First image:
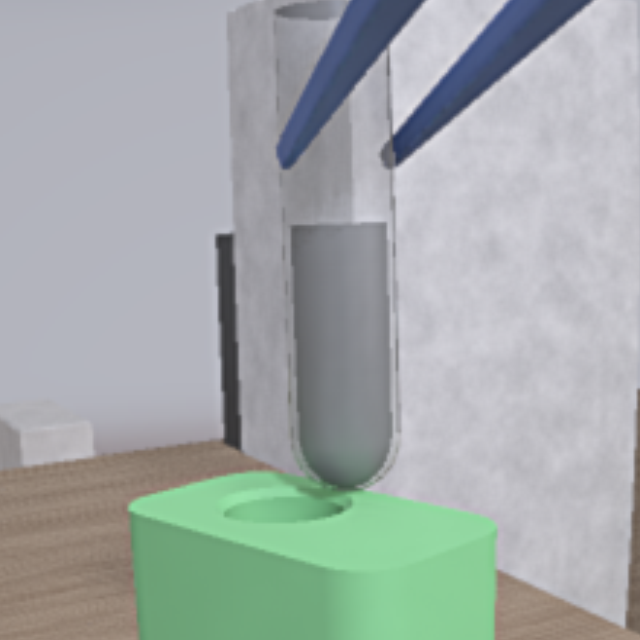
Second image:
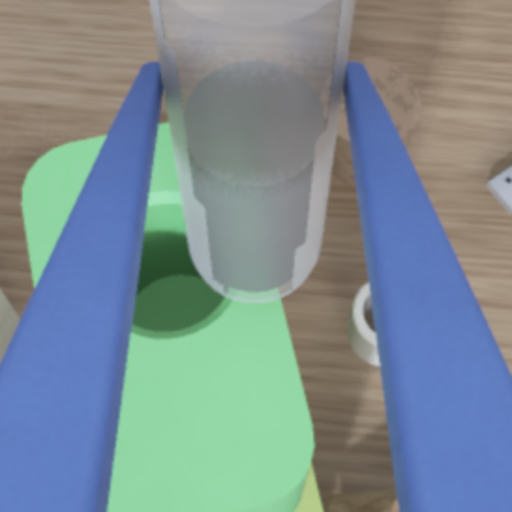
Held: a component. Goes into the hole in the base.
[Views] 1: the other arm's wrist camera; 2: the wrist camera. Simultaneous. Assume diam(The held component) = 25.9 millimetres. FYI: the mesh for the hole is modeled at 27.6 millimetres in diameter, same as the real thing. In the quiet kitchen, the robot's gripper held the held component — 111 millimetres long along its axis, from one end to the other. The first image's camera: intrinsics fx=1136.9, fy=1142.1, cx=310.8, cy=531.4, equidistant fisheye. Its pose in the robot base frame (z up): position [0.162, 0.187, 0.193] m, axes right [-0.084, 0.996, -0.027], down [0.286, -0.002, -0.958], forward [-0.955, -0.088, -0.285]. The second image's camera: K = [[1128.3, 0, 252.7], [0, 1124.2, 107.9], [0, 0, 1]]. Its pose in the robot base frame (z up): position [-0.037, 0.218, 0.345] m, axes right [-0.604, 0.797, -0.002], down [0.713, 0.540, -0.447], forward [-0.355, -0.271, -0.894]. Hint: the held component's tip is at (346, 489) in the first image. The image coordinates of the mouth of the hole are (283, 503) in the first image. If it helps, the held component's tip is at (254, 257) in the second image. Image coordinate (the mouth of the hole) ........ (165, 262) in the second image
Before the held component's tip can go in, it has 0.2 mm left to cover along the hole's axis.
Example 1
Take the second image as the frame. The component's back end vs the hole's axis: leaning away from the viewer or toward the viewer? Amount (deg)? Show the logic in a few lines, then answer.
Tip at (254, 257)
50 mm back along its center line: (253, 154)
If it were straight, that would be at (254, 157)
The difference has a component of 3.6 px away from the viewer
At about 5.57 px/mm, that's 3.6 / 5.57 = 0.6 mm
Its back end leans asin(0.6 / 50) = 1° that way, so its tip points toward the viewer
=> away, 1°
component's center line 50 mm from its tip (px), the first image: (340, 276)
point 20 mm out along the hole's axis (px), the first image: (280, 416)
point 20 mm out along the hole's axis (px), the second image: (158, 228)
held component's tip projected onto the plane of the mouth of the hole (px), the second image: (254, 258)
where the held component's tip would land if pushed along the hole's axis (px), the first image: (347, 490)
